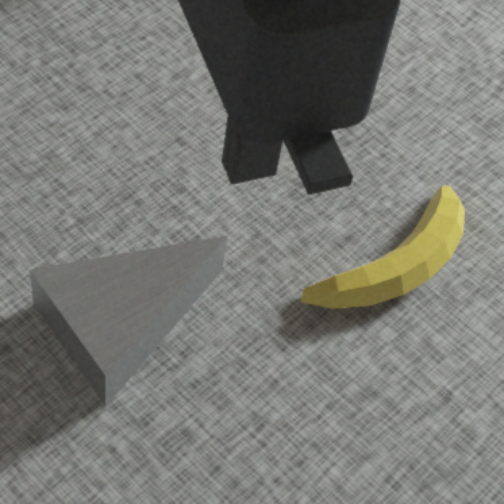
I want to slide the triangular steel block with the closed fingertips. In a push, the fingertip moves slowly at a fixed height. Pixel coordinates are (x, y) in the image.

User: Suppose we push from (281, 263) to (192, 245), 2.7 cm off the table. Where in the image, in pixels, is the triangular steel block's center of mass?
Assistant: (121, 309)

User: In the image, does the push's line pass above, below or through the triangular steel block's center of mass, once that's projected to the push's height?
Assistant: Above it

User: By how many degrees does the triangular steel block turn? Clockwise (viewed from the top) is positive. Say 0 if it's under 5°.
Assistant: -20
